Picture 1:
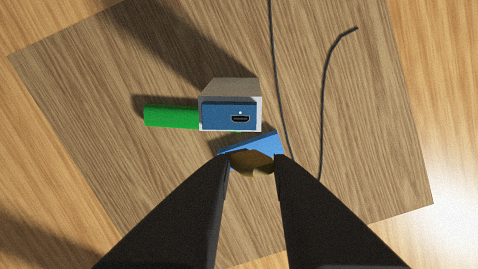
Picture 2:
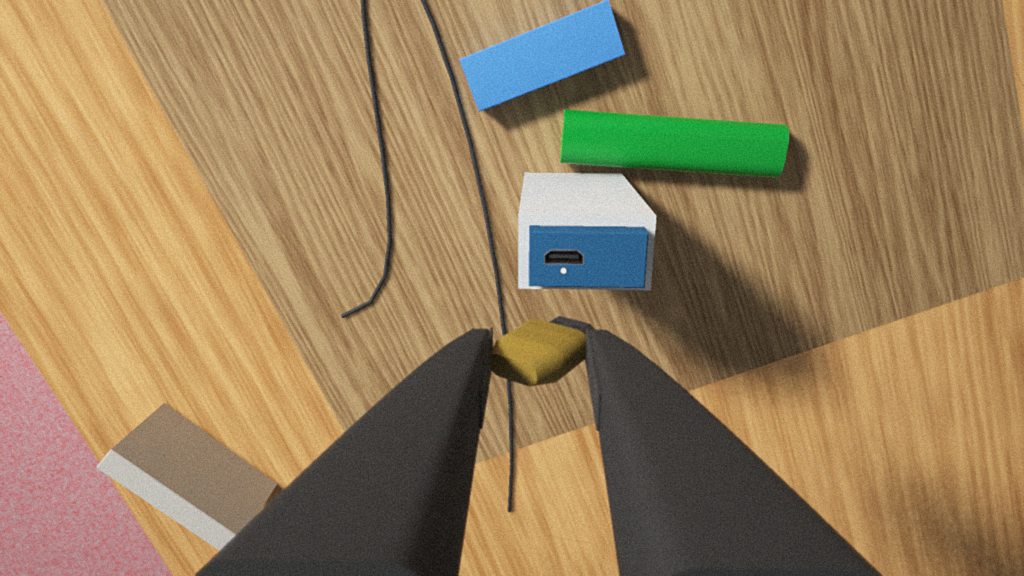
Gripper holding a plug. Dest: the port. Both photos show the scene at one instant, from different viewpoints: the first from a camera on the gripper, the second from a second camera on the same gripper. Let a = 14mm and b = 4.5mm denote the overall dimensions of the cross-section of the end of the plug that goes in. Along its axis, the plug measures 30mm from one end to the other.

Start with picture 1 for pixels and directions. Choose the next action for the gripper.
Tilt the plug's tail end 32° left and 8° to the far side, pivoting on its tip. Shift the plug 0.7 mm to the near side. Then slide it straight in.
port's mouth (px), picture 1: (240, 118)
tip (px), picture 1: (235, 153)
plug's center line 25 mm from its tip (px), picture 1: (259, 167)
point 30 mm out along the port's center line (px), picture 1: (238, 130)
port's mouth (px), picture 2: (563, 257)
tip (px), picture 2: (574, 326)
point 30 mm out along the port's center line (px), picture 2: (567, 281)
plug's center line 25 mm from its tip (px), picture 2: (523, 362)
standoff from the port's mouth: 72.1 mm
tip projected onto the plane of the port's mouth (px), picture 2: (564, 255)
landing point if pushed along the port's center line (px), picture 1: (239, 119)

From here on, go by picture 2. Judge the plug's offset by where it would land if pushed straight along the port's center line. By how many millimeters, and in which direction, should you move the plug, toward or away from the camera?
0.6 mm away from the camera

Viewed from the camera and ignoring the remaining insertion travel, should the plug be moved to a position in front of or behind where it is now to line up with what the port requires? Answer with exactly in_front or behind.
behind

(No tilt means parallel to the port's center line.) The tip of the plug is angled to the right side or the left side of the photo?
It is angled to the right side.

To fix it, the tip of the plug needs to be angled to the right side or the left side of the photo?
It needs to be angled to the left side.
